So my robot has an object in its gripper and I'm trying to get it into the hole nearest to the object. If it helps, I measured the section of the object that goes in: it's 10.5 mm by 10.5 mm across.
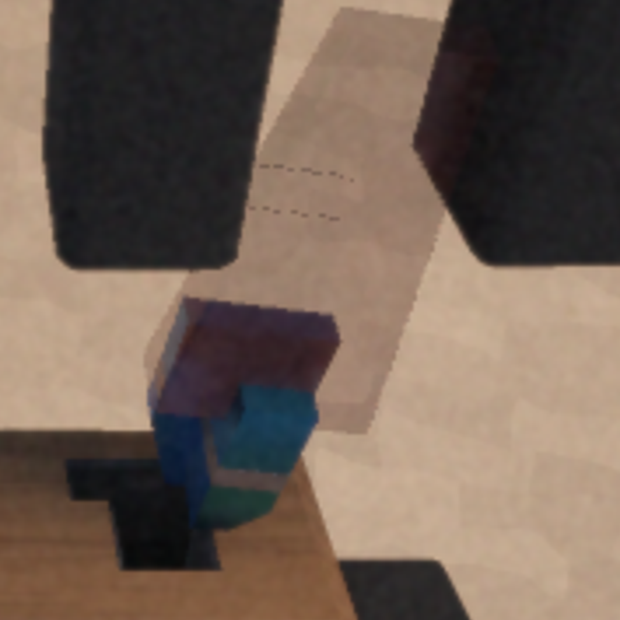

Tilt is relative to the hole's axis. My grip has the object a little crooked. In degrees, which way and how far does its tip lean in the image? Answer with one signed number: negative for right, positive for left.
9°

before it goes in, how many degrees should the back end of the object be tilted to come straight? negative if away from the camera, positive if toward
-6°

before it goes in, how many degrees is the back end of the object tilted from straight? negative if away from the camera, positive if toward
+6°

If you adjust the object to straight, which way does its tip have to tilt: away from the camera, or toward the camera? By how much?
Toward the camera, 6 degrees

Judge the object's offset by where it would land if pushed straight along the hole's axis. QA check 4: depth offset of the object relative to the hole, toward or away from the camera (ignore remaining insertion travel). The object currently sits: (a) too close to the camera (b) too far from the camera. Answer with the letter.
b

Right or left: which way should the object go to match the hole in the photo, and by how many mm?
Left, 3 mm

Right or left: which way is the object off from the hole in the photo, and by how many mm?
Right, 3 mm

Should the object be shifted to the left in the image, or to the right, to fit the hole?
It should be shifted to the left.
